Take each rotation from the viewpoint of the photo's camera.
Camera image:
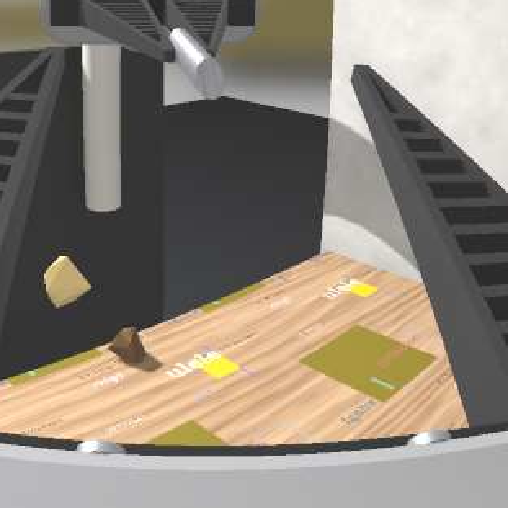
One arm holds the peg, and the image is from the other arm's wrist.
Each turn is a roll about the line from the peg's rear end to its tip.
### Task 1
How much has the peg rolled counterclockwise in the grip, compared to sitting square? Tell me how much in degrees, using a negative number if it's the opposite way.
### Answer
13.8
